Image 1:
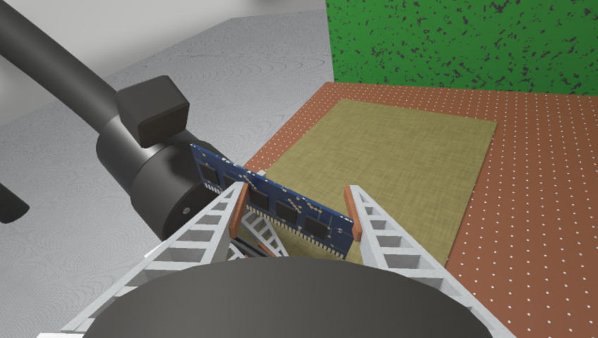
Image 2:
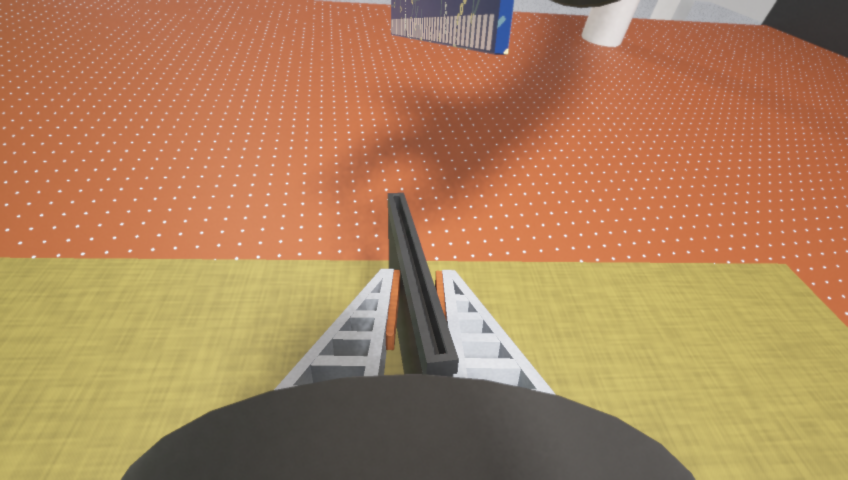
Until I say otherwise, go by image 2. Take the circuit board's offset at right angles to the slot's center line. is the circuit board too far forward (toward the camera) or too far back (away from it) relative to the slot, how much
too far forward, 7.1 mm
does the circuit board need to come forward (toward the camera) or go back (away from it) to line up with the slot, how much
back, 7.1 mm
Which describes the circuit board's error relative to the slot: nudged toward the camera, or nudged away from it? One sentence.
It's nudged toward the camera.
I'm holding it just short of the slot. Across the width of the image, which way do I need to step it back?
To the left.
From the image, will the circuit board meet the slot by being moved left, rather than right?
Yes
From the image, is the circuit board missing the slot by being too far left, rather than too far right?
No
